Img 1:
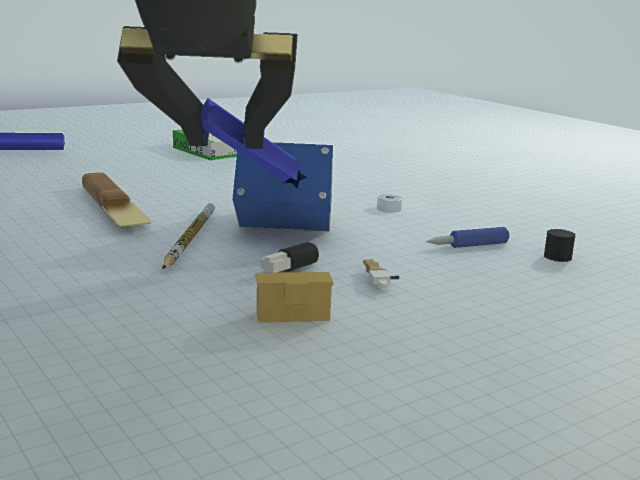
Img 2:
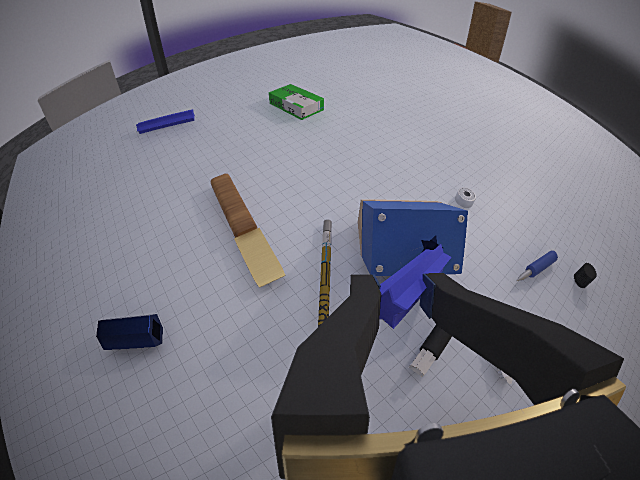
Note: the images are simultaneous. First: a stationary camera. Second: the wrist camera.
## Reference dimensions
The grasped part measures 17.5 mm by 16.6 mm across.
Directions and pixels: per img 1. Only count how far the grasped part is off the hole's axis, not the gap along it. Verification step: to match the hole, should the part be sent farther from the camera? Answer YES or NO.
YES
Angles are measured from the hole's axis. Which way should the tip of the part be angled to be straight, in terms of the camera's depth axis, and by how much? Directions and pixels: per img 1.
Away from the camera, 6°
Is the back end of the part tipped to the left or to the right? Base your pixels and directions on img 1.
left
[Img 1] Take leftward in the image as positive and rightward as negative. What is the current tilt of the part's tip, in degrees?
-34°
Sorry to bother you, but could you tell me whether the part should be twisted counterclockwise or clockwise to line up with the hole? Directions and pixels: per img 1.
Clockwise
